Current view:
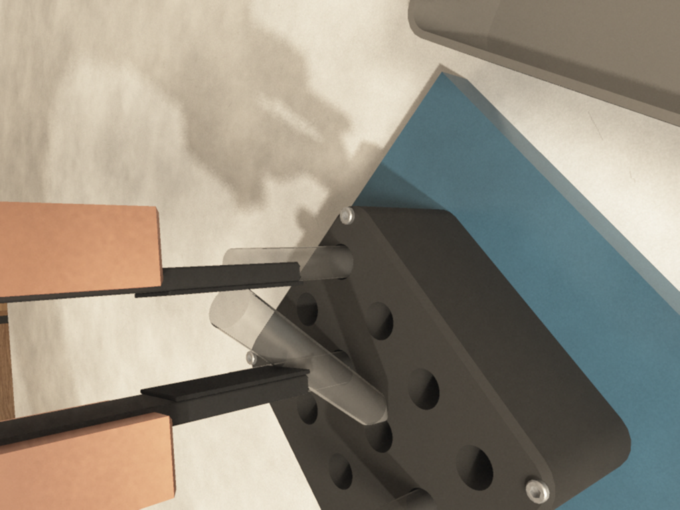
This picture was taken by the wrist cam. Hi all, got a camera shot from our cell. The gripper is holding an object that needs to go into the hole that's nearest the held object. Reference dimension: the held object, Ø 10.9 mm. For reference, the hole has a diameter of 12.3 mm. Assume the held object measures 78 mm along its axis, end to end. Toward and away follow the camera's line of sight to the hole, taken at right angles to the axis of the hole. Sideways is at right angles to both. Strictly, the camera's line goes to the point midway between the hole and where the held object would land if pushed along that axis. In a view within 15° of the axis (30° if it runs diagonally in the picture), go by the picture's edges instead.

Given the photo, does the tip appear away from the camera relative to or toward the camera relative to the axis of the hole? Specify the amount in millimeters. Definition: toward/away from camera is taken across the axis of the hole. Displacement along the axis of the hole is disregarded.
7.7 mm toward

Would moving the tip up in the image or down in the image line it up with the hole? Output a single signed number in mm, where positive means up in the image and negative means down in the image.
-4.2

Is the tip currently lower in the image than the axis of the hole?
no

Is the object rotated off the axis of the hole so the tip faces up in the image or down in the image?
down

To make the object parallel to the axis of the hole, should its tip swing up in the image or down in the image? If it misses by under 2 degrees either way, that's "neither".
up

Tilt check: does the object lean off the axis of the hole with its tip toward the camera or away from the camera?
away

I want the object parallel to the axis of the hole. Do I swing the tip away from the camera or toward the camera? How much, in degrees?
26 degrees toward
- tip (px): (383, 417)
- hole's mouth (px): (378, 433)
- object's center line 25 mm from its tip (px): (345, 389)
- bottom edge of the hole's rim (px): (384, 452)
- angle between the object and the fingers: 35 degrees
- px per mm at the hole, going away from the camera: 2.1
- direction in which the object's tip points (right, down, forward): [0.48, 0.51, 0.71]
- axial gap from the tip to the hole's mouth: 3.0 mm
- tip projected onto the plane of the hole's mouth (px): (390, 414)
